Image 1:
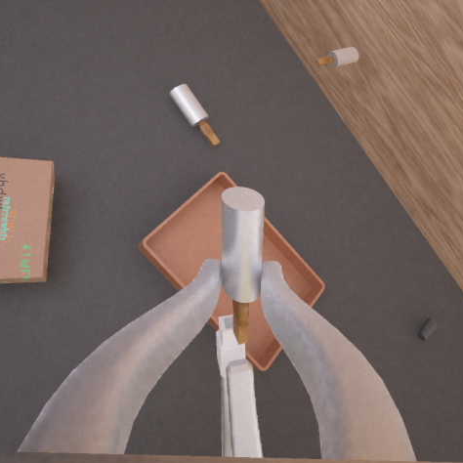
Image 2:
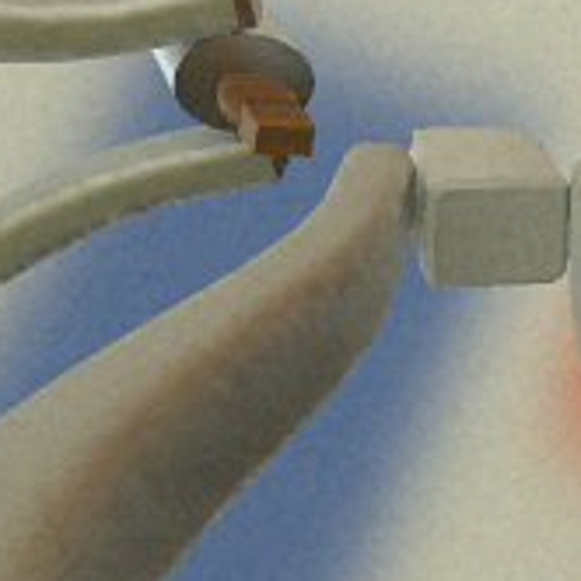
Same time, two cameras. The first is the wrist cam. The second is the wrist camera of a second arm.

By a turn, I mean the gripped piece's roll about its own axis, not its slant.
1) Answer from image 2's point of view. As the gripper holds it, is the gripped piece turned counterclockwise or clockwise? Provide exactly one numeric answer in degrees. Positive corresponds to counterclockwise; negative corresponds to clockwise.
-21
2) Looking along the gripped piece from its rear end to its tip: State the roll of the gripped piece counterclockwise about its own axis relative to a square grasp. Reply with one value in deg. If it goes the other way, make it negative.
+21
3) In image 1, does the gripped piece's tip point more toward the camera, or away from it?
Away
